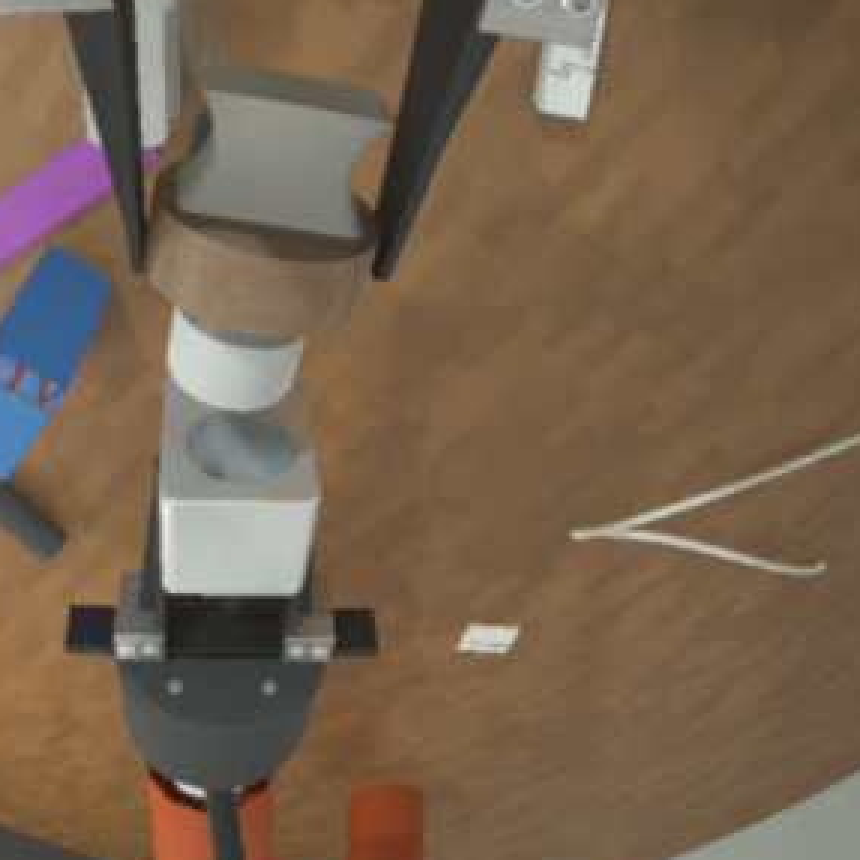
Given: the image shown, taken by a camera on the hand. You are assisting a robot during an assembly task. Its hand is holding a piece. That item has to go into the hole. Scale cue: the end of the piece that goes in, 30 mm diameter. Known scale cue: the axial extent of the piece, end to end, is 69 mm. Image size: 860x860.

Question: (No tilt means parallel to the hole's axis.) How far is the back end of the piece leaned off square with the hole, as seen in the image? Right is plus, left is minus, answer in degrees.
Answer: 8°

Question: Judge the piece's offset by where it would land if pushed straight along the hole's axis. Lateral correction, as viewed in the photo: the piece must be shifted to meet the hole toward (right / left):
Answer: Right

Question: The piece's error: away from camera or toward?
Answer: Toward the camera.
